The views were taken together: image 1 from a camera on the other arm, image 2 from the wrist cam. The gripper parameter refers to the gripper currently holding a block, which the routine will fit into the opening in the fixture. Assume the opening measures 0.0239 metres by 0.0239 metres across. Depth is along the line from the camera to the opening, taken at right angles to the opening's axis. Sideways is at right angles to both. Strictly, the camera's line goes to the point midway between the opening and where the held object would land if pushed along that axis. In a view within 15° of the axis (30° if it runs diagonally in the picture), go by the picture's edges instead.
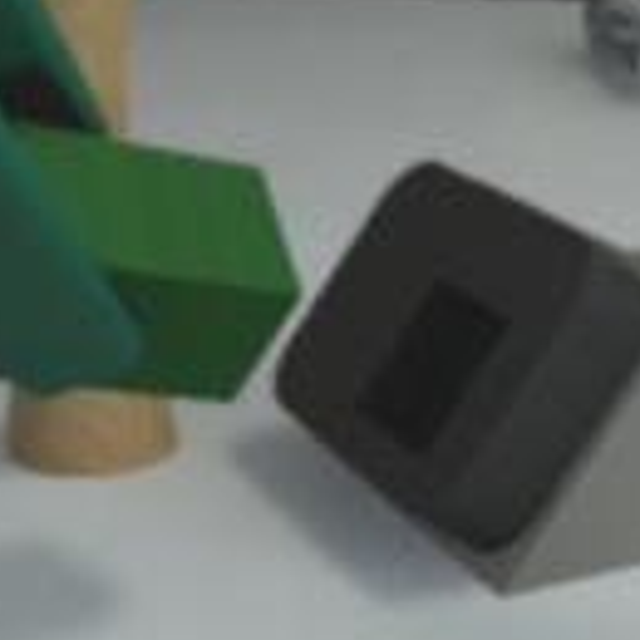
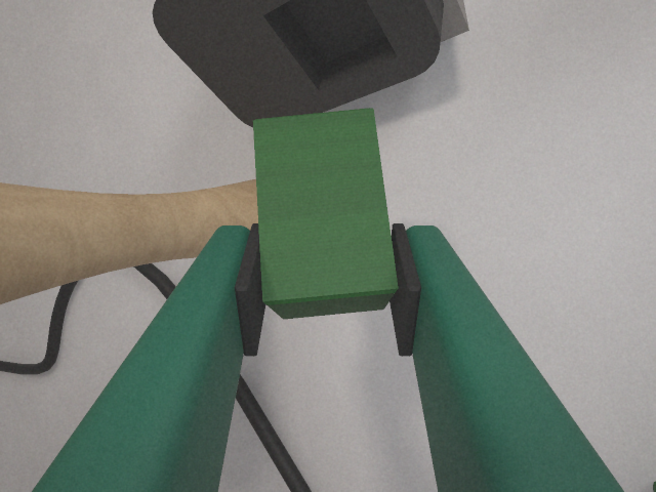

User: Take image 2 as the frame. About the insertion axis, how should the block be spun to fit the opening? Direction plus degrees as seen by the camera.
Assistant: CCW 32°

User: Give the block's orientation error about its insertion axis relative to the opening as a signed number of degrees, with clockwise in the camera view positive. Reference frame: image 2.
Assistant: 32°

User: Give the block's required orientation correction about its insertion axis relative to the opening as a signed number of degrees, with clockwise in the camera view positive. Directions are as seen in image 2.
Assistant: -32°

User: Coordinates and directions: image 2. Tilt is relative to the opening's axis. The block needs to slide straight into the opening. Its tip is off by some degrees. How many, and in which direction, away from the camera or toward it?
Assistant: 12 degrees, toward the camera.

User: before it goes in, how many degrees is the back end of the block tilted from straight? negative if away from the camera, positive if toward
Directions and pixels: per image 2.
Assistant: -12°

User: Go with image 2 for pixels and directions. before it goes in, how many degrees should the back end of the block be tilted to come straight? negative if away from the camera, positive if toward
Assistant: +12°

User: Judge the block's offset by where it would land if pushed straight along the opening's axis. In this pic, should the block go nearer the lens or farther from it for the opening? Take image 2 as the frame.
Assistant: Nearer

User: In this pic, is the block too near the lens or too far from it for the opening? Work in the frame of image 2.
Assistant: Too far

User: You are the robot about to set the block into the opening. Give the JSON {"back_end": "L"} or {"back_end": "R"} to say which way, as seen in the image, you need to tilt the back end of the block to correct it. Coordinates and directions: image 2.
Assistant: {"back_end": "L"}

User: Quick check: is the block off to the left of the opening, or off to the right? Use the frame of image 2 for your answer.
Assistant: It's off to the right.
